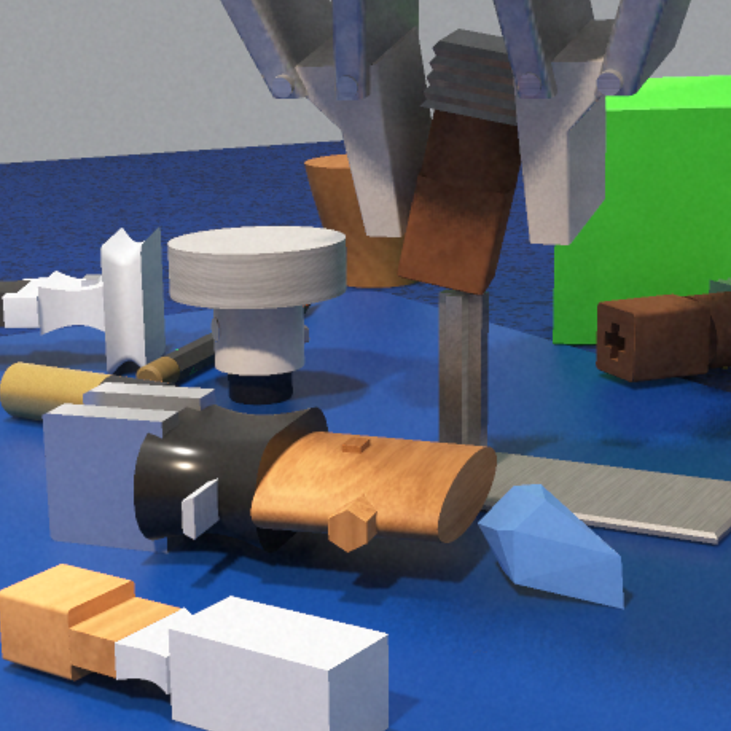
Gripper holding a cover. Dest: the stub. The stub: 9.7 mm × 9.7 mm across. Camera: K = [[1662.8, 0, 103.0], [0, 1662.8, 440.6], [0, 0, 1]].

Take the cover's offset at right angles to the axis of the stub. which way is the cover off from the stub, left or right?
left
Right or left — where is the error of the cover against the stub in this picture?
Left
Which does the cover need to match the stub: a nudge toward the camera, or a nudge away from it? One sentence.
It needs a nudge toward the camera.
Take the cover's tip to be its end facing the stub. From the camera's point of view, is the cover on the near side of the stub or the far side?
The far side.
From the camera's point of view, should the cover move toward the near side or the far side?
Toward the near side.
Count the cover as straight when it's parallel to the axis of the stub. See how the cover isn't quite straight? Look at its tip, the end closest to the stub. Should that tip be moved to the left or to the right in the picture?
Right
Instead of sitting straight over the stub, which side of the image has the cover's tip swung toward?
Left
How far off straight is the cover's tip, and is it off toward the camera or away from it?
5.0°, away from the camera
